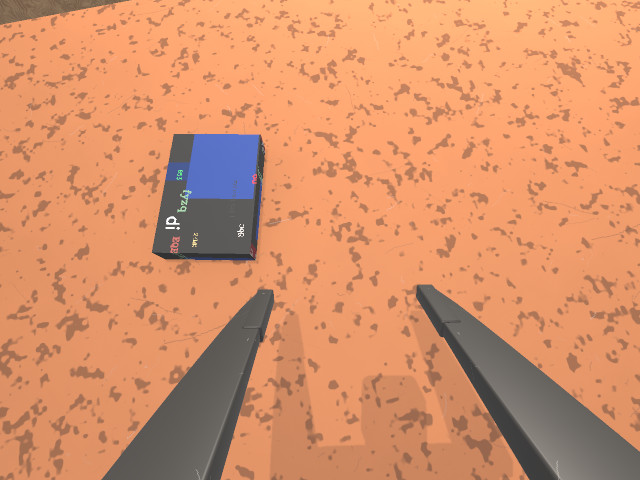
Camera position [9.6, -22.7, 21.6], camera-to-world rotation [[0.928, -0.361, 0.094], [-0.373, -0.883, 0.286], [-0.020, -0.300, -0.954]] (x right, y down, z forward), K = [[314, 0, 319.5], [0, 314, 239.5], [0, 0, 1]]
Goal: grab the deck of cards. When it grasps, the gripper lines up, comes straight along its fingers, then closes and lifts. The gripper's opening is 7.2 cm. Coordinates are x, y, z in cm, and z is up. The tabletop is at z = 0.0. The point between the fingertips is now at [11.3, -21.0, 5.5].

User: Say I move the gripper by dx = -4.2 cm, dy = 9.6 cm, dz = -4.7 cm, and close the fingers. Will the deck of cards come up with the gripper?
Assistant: No.

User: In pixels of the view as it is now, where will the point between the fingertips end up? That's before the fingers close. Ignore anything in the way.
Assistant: [235, 201]
